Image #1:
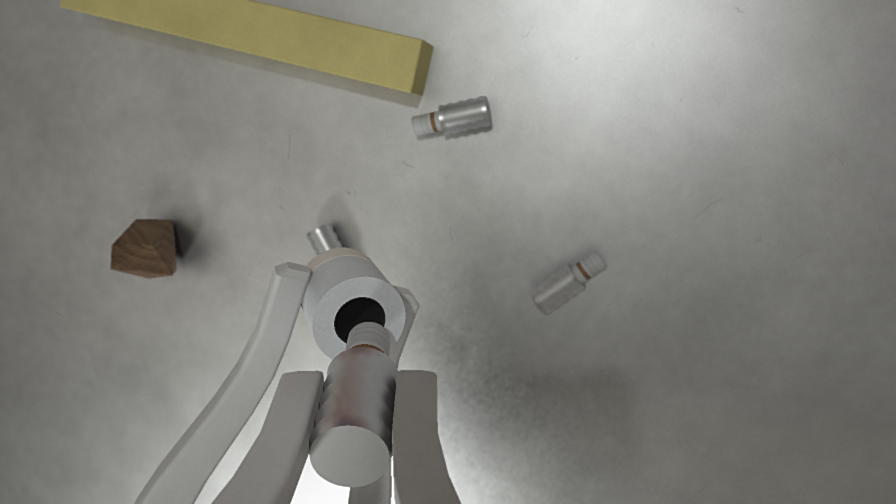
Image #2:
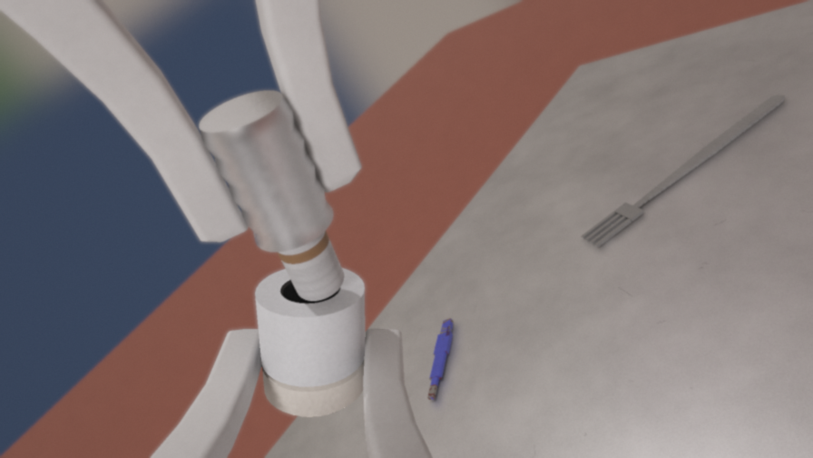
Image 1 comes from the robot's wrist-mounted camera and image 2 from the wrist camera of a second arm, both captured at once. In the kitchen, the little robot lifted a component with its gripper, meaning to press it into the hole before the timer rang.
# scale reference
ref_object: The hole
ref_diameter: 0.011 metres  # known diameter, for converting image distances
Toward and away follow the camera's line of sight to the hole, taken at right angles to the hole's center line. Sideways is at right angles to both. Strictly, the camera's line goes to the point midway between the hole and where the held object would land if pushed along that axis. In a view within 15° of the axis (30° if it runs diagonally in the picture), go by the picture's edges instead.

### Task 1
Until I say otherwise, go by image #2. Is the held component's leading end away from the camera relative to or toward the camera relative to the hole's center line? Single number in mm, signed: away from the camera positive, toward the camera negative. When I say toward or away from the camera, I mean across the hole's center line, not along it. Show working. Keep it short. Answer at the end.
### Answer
Image #2: tip at (321, 283), hole at (310, 288)
Image #1: tip at (369, 339), hole at (360, 321)
Let g be the gap along the axis, d the offset away from image #2's camera, and s the offset to the right in image #2
s ≈ 2.2 mm
In image #2 it looks 0.8 mm out along the axis: 0.88 g + 0.48 d - 0.01 s = 0.8
In image #1 it looks 4.5 mm out along the axis: 0.46 g - 0.7 d + 0.55 s = 4.5
Solving: g = 2.6 mm, d = -3.0 mm
So: -3.0
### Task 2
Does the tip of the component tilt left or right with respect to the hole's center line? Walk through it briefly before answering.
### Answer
Tip at (321, 283)
30 mm back along its center line: (259, 151)
If it were straight, that would be at (314, 131)
The difference has a component of 54.9 px left
At about 6.05 px/mm, that's 54.9 / 6.05 = 9.1 mm
Its back end leans asin(9.1 / 30) = 18° that way, so its tip points right
So: right
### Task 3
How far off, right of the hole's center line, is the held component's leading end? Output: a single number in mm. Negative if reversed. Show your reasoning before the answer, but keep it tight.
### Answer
Tip at (321, 283), hole at (310, 288)
Gap along the axis ≈ 2.6 mm
Pushed straight in, it lands at (322, 295)
Its miss has a component of 11.0 px right
Scale that way ≈ 5.11 px/mm
Offset = 11.0 / 5.11 = 2.2 mm
So: 2.2
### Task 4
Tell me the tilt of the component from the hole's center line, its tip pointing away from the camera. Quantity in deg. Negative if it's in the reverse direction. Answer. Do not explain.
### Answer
11
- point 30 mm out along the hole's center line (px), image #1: (398, 385)
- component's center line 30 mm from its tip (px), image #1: (354, 428)
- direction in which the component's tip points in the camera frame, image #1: [-0.03, -0.41, 0.91]
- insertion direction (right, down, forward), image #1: [-0.36, -0.29, 0.89]
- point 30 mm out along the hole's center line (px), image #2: (302, 141)
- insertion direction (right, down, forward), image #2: [-0.02, 0.92, 0.38]
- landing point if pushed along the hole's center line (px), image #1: (366, 334)
